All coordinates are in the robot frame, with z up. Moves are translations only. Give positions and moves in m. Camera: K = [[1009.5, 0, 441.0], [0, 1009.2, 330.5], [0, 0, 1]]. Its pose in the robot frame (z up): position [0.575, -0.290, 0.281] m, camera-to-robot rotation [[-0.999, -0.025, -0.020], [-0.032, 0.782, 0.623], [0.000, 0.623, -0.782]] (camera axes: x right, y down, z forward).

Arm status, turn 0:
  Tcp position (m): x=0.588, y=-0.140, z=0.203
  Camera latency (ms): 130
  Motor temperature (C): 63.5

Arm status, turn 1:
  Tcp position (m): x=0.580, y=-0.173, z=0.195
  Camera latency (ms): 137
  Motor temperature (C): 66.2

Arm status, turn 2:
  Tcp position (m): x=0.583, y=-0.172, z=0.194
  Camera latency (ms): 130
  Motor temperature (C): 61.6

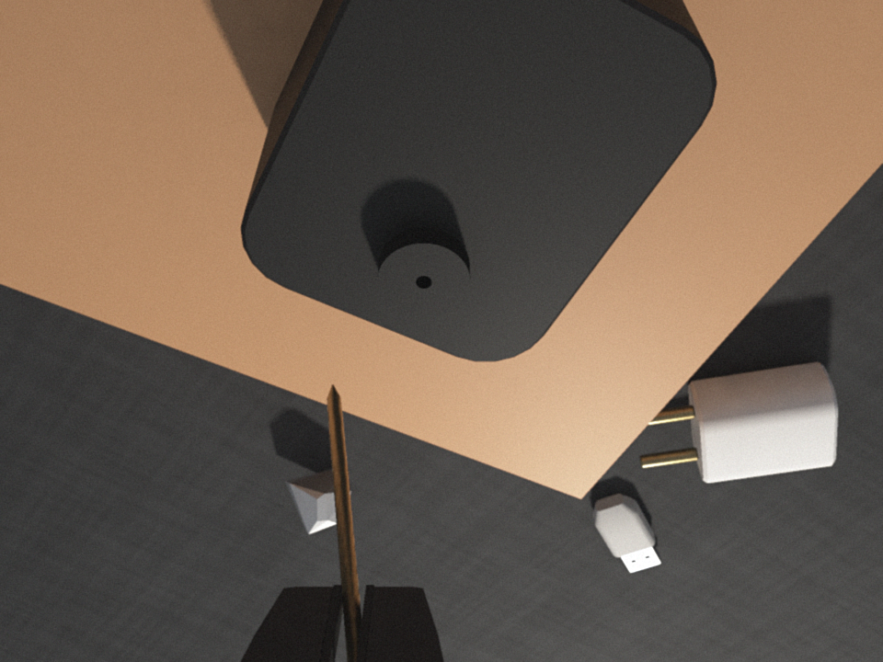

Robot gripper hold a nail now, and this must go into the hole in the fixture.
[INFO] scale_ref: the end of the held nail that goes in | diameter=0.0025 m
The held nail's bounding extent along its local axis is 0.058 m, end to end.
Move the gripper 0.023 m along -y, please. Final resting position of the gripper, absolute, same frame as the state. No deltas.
x=0.583, y=-0.195, z=0.194

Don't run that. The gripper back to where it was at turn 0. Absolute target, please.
x=0.588, y=-0.140, z=0.203

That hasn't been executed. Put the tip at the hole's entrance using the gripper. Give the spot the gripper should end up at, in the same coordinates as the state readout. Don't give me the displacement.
x=0.568, y=-0.187, z=0.183
